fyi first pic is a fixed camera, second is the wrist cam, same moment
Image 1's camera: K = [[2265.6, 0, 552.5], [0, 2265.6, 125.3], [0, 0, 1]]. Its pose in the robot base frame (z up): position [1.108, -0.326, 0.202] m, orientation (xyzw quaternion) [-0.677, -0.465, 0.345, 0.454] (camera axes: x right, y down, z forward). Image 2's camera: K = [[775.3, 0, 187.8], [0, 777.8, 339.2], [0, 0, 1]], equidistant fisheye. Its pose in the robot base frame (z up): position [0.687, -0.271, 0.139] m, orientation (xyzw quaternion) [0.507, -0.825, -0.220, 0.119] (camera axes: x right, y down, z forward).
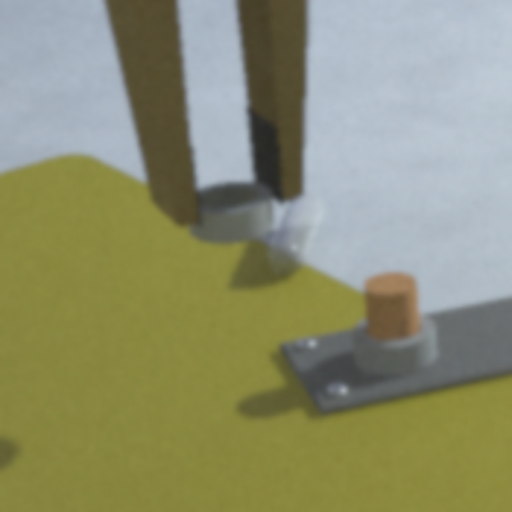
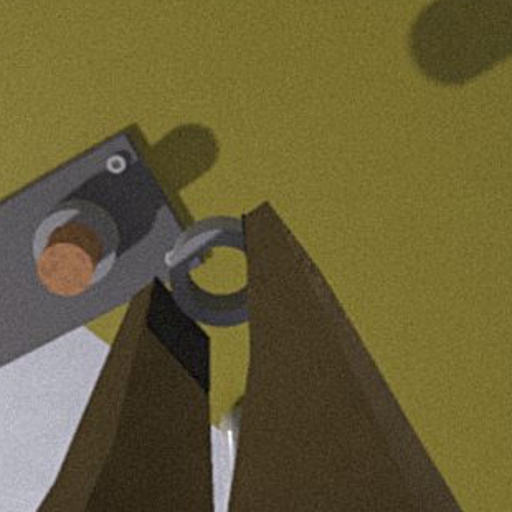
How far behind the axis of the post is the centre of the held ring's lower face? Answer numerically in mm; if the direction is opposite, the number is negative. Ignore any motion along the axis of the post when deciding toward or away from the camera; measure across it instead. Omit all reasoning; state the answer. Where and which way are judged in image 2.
-16
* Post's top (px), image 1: [390, 283]
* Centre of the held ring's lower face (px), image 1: [232, 227]
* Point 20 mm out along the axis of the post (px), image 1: [384, 202]
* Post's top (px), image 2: [65, 269]
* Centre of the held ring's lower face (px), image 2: [221, 263]
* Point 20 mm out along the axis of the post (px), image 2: [48, 311]
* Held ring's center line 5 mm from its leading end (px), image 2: [222, 274]
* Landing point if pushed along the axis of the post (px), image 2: [220, 230]
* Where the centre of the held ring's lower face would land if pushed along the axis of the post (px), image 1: [239, 297]
